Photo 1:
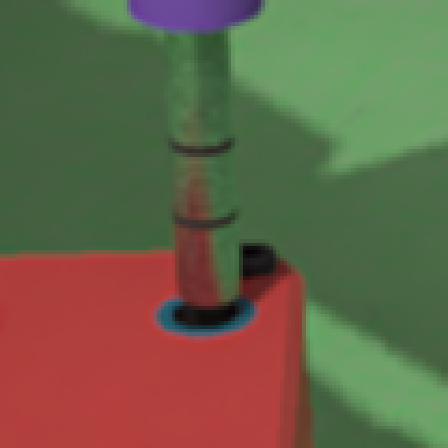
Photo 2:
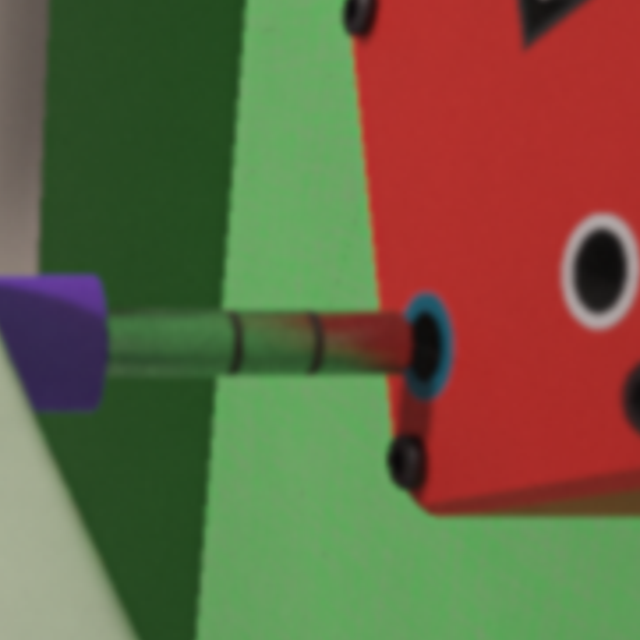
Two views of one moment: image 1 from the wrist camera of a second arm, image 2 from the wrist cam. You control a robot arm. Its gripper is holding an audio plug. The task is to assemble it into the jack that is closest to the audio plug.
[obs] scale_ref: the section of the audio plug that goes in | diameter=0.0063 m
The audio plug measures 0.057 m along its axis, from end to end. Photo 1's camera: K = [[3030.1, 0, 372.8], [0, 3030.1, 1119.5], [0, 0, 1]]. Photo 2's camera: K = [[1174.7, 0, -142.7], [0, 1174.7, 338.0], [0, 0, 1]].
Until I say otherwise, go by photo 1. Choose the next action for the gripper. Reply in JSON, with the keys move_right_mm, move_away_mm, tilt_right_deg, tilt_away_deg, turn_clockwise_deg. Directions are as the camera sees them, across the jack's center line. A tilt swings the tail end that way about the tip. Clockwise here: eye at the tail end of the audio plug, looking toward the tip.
{"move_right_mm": -0.4, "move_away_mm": 0.5, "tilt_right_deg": -2, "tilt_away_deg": 0, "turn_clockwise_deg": 0}

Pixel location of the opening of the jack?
(205, 313)

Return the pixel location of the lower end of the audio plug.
(208, 300)

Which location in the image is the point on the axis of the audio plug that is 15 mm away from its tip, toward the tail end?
(202, 158)

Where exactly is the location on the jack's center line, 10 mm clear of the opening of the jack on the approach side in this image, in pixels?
(198, 220)

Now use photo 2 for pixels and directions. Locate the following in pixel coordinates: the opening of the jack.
(425, 346)

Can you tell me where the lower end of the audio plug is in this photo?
(405, 343)

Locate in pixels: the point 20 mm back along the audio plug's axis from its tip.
(196, 343)

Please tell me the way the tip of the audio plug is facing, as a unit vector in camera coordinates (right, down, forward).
[1.00, 0.00, 0.00]

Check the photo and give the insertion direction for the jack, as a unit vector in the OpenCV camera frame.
[1.00, 0.01, 0.03]

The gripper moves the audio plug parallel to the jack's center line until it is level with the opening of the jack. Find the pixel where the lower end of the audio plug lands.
(422, 343)

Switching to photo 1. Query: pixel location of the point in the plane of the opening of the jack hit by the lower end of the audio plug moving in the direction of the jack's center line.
(209, 315)
